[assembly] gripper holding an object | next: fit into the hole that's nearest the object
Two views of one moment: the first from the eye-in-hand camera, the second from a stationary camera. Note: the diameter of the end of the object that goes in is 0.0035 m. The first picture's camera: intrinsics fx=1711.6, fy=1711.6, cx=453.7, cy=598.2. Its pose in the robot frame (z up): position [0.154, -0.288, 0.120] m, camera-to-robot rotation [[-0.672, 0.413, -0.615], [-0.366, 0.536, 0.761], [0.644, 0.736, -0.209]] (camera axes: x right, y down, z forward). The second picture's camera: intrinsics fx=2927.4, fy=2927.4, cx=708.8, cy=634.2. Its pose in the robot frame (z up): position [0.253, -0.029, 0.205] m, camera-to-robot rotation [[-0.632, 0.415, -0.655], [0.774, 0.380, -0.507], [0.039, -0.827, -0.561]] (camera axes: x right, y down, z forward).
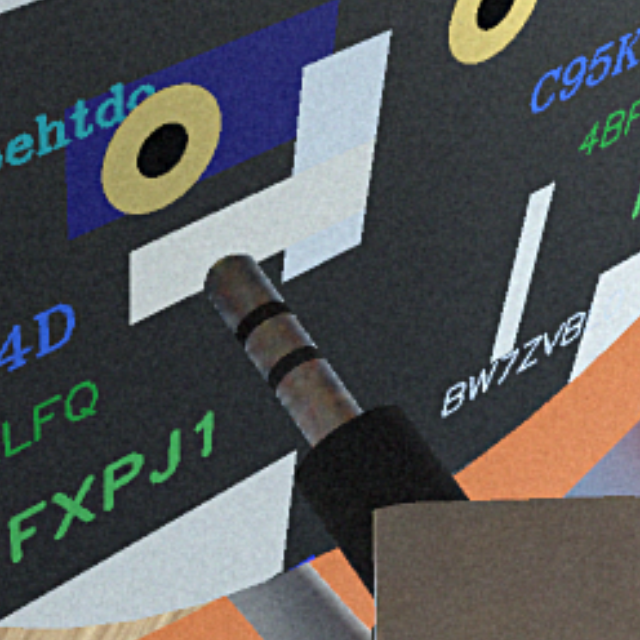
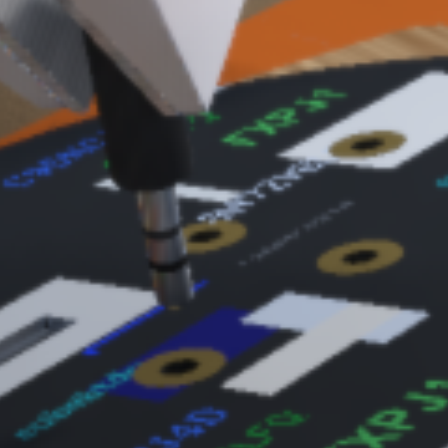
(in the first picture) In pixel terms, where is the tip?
[224, 268]

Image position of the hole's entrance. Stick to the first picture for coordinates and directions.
[162, 150]

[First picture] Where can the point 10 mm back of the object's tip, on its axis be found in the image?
[314, 396]

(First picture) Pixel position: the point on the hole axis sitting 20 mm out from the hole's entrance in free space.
[385, 347]

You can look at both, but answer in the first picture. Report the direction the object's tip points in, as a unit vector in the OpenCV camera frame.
[-0.55, -0.79, 0.28]

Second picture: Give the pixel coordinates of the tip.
[175, 300]

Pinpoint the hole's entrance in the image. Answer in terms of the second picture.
[179, 367]

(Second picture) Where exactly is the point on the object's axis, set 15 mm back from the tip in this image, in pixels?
[150, 160]

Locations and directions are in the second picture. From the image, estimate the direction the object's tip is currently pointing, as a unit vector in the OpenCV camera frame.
[0.03, 0.77, 0.64]

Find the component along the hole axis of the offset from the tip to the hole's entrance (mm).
7.8

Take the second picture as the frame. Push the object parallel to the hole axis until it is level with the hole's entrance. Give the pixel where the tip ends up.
[192, 377]

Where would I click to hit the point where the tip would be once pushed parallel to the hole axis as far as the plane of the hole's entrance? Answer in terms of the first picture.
[142, 195]

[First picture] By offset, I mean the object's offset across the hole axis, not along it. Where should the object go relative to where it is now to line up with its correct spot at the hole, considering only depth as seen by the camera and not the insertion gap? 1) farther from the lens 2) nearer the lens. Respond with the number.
2

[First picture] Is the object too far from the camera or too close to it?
Too far from the camera, by 1.4 mm.

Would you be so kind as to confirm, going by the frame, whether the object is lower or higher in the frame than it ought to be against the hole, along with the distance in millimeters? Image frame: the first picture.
Lower, 2.8 mm

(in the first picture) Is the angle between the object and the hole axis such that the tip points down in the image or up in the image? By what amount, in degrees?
11.5 degrees up

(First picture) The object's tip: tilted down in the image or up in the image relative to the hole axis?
Up

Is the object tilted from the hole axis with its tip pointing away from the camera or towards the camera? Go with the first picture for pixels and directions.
Towards

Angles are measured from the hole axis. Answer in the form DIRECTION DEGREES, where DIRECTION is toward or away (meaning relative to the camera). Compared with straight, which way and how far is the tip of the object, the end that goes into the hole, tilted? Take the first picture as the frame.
toward 3.4

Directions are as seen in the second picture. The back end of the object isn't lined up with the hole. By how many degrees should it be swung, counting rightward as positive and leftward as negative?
-1.6°

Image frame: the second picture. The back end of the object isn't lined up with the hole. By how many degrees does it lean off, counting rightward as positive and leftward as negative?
+1.6°
